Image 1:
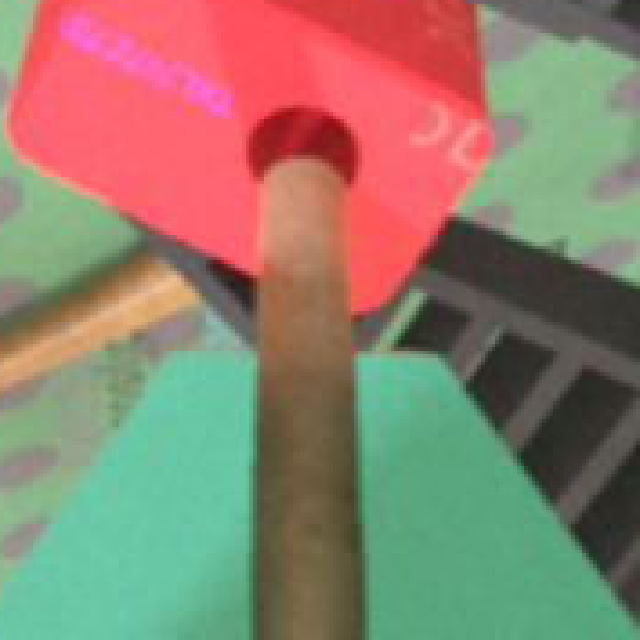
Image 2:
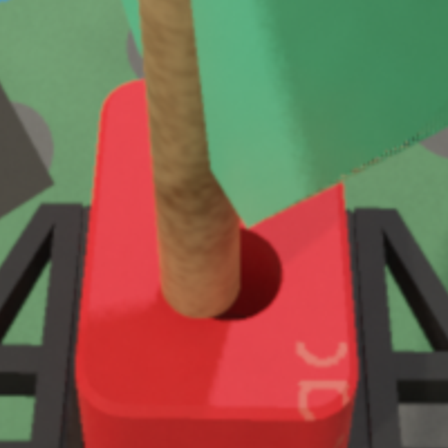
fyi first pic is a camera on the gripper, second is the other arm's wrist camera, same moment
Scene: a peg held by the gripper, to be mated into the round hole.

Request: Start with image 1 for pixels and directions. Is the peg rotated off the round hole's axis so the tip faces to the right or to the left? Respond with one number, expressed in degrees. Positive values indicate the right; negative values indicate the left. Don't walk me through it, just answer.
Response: -2

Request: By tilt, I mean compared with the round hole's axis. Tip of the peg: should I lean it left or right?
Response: Right.

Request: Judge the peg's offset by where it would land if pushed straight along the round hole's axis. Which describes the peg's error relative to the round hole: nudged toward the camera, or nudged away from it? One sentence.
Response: It's nudged away from the camera.

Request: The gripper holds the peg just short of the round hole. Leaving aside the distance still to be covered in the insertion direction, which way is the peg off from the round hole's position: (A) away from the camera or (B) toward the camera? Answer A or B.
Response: A

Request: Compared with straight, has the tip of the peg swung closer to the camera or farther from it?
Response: closer
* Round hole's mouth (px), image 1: (303, 155)
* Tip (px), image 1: (303, 193)
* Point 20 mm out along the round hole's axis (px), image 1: (292, 411)
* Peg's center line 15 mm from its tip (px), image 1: (305, 390)
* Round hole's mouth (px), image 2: (229, 272)
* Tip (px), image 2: (200, 280)
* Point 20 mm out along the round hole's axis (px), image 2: (233, 91)
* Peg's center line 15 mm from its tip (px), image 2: (195, 160)
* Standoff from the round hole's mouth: 0.7 mm
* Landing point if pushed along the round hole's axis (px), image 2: (200, 286)
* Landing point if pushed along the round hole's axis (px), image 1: (303, 185)
